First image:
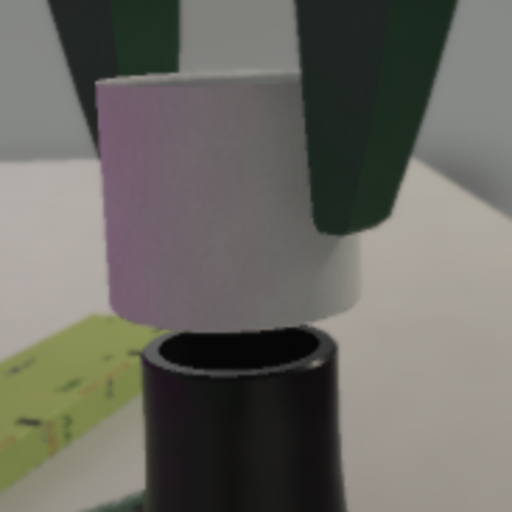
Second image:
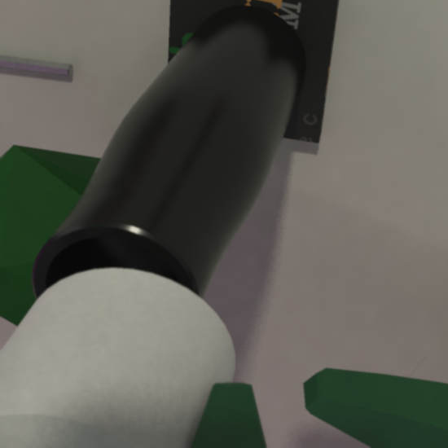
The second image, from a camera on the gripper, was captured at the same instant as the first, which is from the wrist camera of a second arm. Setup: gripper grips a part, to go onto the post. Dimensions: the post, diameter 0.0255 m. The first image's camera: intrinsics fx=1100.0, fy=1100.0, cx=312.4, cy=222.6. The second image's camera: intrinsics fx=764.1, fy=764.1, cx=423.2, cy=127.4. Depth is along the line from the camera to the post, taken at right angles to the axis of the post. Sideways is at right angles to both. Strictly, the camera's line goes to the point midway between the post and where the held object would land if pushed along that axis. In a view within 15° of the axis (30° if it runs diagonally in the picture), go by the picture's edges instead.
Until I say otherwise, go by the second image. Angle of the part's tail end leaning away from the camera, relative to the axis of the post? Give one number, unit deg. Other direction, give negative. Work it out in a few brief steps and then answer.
If it were straight, the part would be seen about 45° from end-on
It's seen about 45° from end-on
Its tail end leans 45 - 45 = 0°
Final answer: 0
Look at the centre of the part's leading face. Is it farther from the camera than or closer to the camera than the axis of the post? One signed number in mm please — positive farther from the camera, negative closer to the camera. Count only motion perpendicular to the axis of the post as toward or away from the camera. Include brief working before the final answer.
The second image: leading end at (131, 352), post at (115, 294)
The first image: leading end at (236, 297), post at (239, 345)
Let g be the gap along the axis, d the offset away from the second image's camera, and s the offset to the right in the second image
s ≈ 6.2 mm
In the second image it looks 6.4 mm out along the axis: 0.67 g + 0.74 d - 0.03 s = 6.4
In the first image it looks 5.8 mm out along the axis: 0.96 g - 0.07 d - 0.28 s = 5.8
Solving: g = 8.0 mm, d = 1.7 mm
Final answer: 1.7
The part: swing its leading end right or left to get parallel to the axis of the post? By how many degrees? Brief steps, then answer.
Leading end at (131, 352)
10 mm back along its center line: (106, 403)
If it were straight, that would be at (106, 403)
The difference has a component of 0.0 px left
At about 7.56 px/mm, that's 0.0 / 7.56 = 0.0 mm
Its tail end leans asin(0.0 / 10) = 0° that way
Final answer: 0 degrees
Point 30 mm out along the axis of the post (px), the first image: (230, 112)
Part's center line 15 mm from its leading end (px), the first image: (231, 176)
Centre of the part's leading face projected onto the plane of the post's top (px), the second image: (148, 317)
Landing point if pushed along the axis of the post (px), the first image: (239, 360)
